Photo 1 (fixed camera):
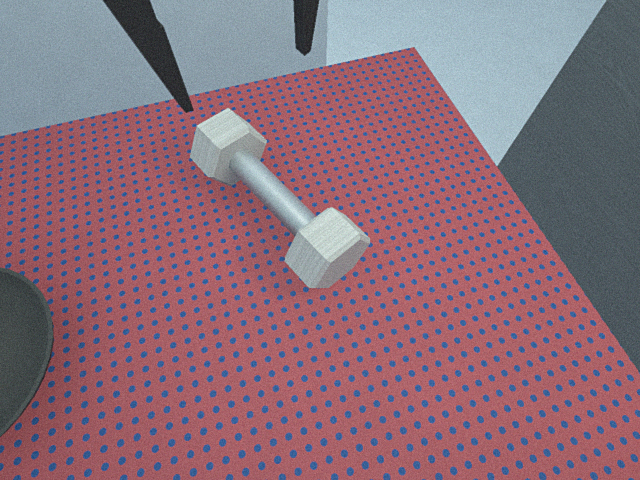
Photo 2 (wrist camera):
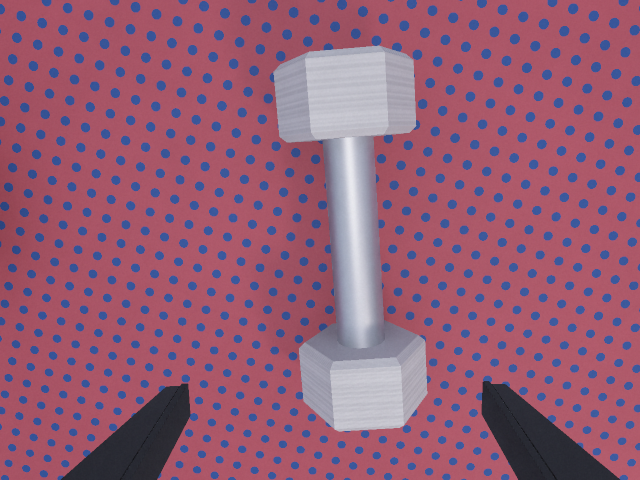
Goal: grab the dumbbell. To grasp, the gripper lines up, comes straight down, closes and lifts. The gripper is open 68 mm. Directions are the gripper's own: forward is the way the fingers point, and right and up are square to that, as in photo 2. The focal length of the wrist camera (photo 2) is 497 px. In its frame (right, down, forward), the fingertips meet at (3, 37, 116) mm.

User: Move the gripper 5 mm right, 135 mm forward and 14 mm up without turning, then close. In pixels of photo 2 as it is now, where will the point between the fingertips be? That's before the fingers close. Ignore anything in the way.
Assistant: (342, 235)

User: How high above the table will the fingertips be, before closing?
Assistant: 24 mm

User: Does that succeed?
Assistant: Yes.

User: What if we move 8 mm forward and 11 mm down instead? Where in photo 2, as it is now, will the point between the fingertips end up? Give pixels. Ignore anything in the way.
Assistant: (334, 421)

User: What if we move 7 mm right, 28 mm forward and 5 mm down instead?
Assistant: (358, 366)

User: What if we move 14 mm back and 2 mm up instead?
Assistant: (335, 422)

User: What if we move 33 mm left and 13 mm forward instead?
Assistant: (207, 373)

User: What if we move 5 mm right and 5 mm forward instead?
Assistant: (355, 388)

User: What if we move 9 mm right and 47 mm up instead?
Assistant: (375, 194)

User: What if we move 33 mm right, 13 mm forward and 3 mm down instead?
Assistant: (460, 384)

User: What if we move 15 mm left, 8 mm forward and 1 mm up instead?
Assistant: (276, 378)
